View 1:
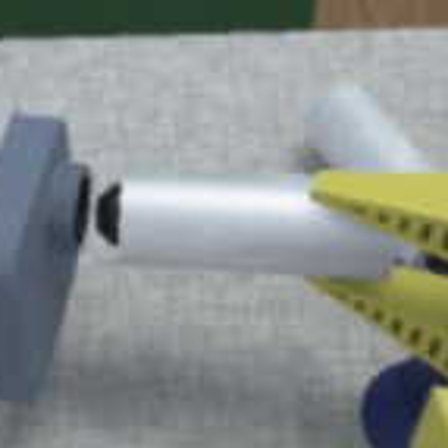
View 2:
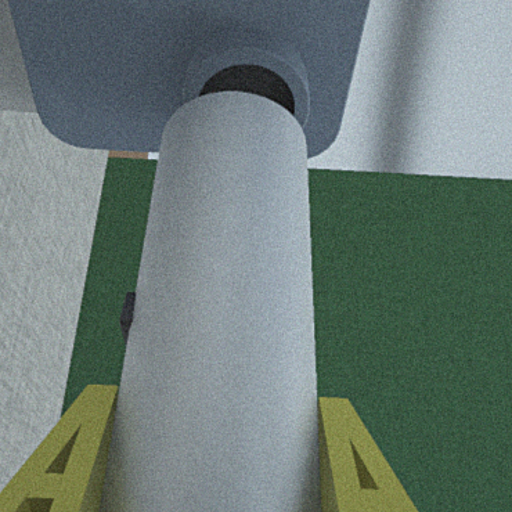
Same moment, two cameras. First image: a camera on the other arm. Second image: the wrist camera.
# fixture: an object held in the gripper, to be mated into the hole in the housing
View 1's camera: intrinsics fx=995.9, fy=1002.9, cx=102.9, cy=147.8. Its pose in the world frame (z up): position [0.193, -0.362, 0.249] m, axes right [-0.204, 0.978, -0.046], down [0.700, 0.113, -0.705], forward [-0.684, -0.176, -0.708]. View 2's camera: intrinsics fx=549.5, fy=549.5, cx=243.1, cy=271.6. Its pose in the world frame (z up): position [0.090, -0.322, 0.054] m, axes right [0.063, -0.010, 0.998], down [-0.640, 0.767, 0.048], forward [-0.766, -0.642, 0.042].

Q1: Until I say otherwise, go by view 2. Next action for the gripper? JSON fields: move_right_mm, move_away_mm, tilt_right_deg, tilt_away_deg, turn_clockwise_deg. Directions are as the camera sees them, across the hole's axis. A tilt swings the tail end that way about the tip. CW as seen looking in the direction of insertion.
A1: {"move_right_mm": 1.9, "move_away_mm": -0.9, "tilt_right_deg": 1, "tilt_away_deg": -6, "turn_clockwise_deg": 0}
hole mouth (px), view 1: [82, 209]
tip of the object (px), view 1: [96, 213]
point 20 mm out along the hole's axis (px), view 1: [159, 219]
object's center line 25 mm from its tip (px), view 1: [194, 218]
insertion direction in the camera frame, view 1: [-0.98, -0.11, 0.18]
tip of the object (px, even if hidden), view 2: [235, 124]
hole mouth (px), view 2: [246, 109]
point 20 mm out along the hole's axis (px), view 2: [245, 180]
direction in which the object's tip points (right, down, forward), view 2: [0.03, -0.83, 0.55]
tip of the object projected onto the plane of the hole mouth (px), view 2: [235, 113]
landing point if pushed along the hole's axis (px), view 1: [83, 211]
